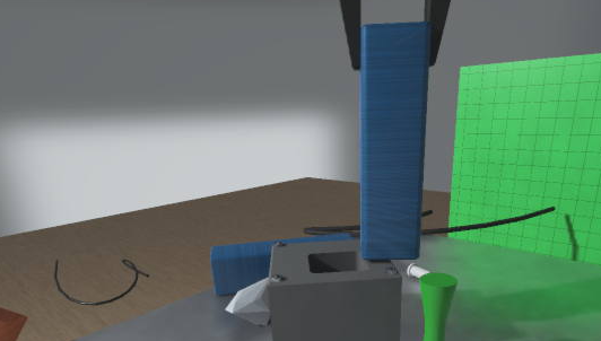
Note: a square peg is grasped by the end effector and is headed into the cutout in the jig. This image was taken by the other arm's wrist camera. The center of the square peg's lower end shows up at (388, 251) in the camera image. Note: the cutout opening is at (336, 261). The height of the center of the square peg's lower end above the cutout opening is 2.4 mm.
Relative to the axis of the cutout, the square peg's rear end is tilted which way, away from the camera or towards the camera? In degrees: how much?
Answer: 0 degrees

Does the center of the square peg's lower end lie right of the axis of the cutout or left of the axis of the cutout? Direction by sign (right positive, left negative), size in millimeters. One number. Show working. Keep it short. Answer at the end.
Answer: Lower end at (388, 251), cutout at (336, 261)
Gap along the axis ≈ 2.4 mm
Pushed straight in, it lands at (388, 254)
Its miss has a component of 51.3 px right
Scale that way ≈ 1.49 px/mm
Offset = 51.3 / 1.49 = 34.4 mm
Answer: 34.4

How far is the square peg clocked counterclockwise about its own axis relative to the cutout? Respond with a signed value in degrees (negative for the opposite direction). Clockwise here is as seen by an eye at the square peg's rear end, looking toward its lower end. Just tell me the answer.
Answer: -8

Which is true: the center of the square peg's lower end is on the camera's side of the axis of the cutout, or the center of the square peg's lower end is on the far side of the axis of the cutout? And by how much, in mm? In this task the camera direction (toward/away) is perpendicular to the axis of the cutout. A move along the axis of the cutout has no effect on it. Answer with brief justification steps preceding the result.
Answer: Lower end at (388, 251), cutout at (336, 261)
Gap along the axis ≈ 2.4 mm
Pushed straight in, it lands at (388, 254)
Its miss has a component of 6.9 px away from the camera
Scale that way ≈ 0.51 px/mm
Offset = 6.9 / 0.51 = 13.5 mm
Answer: 13.5 mm to the far side

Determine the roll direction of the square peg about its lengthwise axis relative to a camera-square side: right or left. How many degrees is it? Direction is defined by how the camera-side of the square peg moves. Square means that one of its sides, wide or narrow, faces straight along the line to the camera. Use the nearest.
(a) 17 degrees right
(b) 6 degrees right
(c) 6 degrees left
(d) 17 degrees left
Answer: b
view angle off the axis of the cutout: 70 degrees
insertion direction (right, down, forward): [0.03, 0.93, 0.35]
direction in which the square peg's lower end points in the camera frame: [0.03, 0.93, 0.35]
